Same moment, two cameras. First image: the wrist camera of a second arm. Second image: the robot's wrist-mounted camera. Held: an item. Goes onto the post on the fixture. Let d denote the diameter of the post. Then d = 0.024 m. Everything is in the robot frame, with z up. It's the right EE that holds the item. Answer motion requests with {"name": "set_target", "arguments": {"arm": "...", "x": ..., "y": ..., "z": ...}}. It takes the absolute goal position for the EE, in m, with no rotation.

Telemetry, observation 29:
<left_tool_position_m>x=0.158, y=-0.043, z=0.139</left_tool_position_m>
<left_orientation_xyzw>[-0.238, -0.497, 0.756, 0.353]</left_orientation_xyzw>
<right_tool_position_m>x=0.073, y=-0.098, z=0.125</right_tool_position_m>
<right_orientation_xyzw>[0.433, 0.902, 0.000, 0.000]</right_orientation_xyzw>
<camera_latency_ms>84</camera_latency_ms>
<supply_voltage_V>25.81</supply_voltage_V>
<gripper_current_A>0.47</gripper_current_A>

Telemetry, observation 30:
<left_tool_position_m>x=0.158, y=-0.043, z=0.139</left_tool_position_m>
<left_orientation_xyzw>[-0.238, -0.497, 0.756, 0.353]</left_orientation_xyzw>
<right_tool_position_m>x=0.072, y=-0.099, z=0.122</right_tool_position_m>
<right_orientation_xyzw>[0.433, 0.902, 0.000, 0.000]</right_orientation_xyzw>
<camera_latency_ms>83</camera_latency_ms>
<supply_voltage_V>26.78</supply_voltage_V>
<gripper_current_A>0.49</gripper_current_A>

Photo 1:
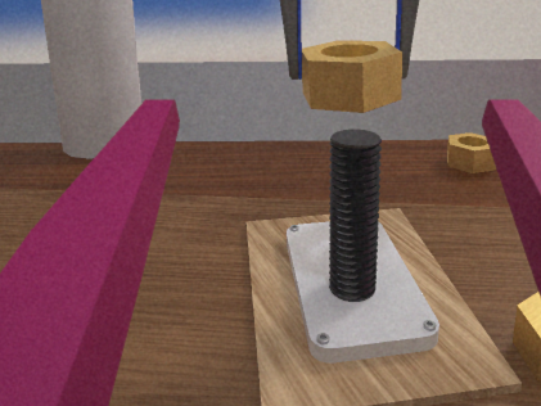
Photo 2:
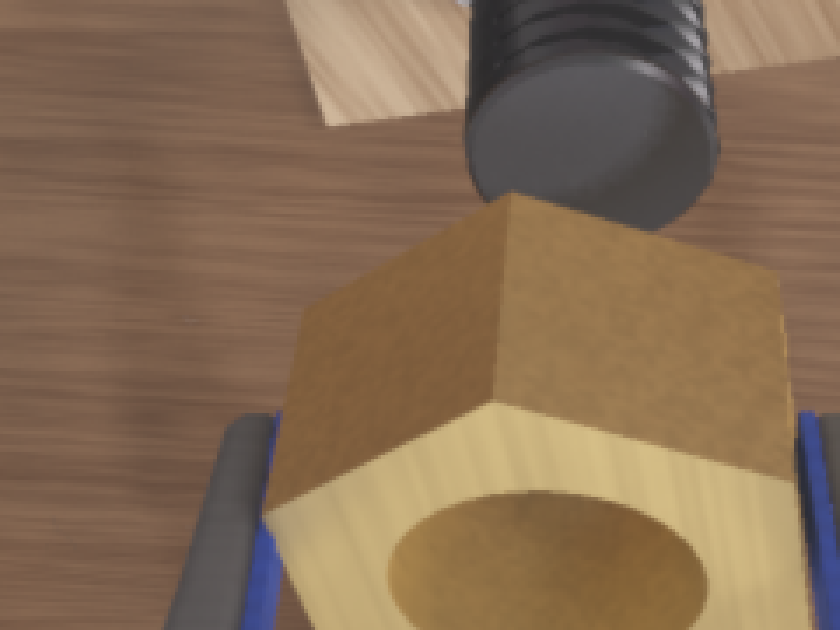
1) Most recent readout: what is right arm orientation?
[0.433, 0.902, 0.000, 0.000]

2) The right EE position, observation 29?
x=0.073, y=-0.098, z=0.125
